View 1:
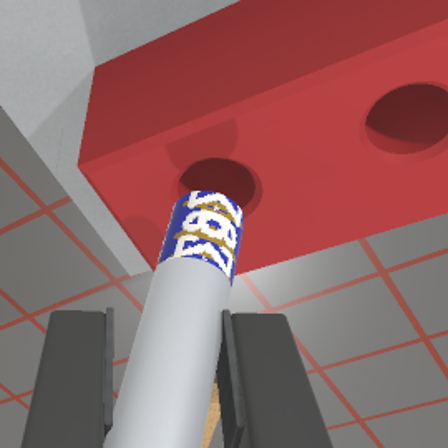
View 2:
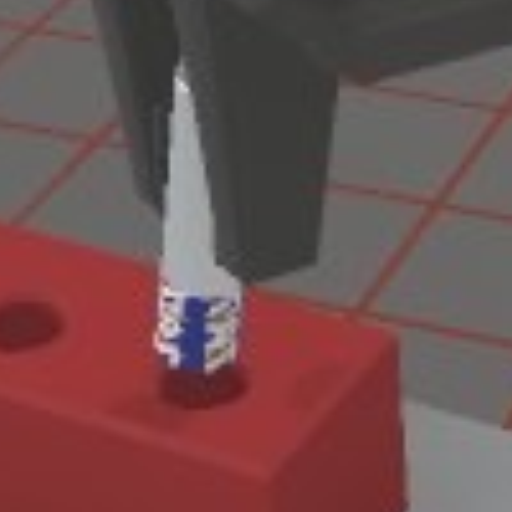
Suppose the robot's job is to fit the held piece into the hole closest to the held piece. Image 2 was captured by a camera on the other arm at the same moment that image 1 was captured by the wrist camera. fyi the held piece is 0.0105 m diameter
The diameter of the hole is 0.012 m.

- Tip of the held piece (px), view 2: [197, 345]
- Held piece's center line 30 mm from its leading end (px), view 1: [165, 393]
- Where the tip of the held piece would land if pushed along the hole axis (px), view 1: [207, 187]
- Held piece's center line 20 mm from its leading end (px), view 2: [207, 227]
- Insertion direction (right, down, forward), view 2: [0.04, 0.86, 0.51]
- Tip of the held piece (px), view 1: [208, 214]
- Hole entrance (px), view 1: [216, 192]
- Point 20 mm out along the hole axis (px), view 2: [189, 248]
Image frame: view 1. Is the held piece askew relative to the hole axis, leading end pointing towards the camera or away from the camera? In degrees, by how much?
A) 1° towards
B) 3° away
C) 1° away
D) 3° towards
D
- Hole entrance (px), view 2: [203, 375]
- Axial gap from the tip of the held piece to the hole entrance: 6.2 mm
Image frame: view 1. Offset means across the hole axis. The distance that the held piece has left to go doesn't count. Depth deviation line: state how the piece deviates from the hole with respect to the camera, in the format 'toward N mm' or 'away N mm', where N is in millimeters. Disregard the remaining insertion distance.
toward 1.2 mm
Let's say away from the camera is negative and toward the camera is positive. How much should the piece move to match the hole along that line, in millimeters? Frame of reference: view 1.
-1.2 mm
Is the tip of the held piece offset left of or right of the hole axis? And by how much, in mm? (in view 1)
Left, 1.3 mm
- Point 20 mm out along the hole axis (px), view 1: [222, 290]
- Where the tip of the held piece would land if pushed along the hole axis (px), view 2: [202, 384]
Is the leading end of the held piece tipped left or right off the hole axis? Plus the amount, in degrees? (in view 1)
Right, 12°
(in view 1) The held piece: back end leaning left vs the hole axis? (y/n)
Yes
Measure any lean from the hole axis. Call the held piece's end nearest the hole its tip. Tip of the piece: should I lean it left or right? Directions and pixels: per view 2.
Right.
